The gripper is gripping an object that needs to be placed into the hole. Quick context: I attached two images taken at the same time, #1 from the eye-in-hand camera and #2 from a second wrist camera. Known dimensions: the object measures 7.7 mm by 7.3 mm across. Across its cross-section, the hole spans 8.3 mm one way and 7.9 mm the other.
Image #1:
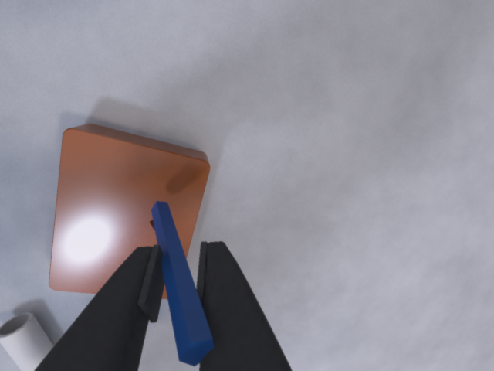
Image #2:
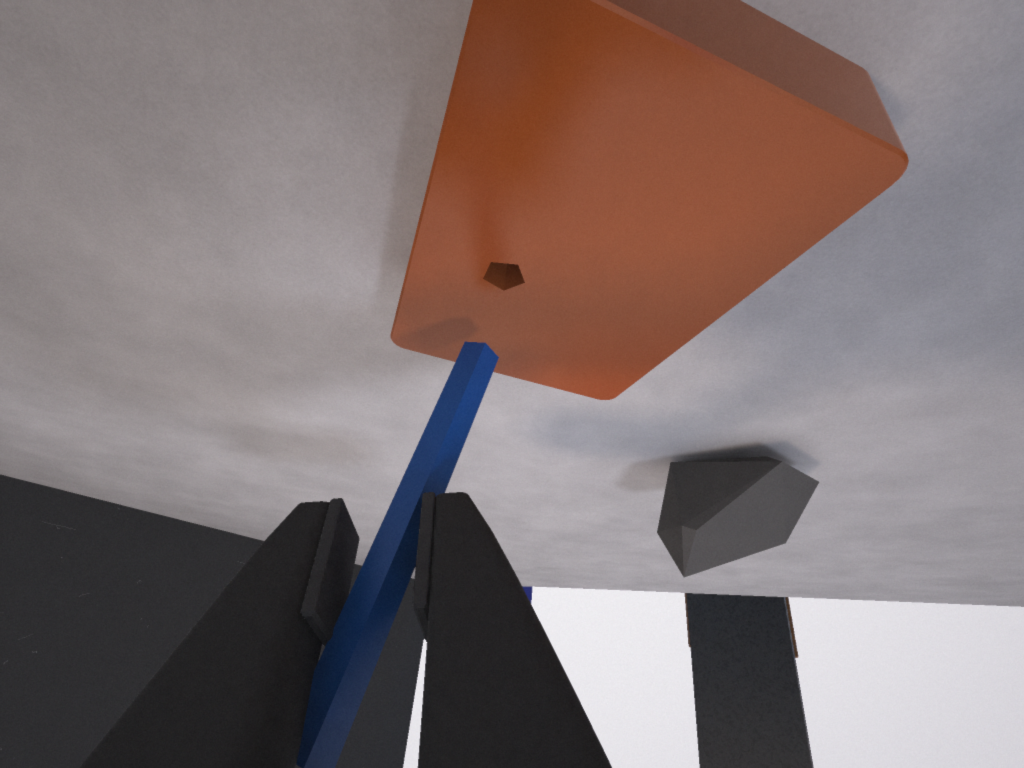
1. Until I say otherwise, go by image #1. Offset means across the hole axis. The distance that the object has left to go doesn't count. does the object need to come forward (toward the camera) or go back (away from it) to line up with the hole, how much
back, 13.1 mm

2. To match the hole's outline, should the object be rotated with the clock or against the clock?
with

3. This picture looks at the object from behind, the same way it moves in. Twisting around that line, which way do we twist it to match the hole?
Clockwise.

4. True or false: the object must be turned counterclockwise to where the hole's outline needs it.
False

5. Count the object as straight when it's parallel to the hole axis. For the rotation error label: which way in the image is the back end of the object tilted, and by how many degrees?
Right, 12°

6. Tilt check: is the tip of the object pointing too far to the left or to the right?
left
